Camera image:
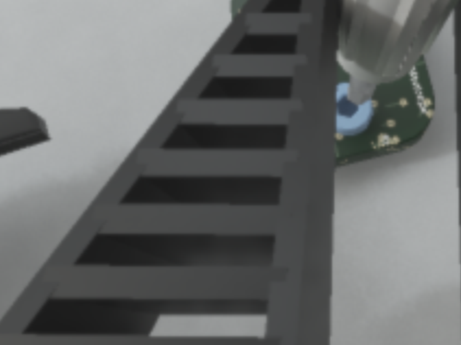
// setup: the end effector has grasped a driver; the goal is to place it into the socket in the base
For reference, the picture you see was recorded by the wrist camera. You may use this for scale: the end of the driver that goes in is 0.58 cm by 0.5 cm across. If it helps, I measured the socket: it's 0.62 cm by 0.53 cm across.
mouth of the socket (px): (347, 106)
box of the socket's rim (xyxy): [336, 94, 359, 117]
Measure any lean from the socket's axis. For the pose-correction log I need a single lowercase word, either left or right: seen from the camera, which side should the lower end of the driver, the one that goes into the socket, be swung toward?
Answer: right
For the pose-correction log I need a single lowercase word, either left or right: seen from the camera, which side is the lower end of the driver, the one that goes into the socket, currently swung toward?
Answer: left
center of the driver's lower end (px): (358, 93)
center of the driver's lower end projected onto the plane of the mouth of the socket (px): (360, 112)
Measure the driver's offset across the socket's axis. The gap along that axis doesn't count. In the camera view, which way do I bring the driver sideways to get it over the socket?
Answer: To the left
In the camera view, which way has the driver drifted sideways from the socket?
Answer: To the right
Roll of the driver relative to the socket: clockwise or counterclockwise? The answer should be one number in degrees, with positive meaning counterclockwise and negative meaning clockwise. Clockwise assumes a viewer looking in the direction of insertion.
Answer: -15
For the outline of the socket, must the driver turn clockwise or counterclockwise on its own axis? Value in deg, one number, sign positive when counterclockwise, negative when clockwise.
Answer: +15
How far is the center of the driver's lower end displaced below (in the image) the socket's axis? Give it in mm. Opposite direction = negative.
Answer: +2
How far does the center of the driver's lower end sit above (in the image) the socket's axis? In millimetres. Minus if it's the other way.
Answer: -2
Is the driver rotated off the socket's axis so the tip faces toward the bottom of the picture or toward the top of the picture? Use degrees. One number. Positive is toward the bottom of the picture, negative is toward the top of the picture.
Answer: +2
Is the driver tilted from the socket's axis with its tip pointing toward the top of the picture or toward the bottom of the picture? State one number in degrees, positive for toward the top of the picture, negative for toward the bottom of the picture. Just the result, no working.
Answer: -2
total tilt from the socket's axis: 6°
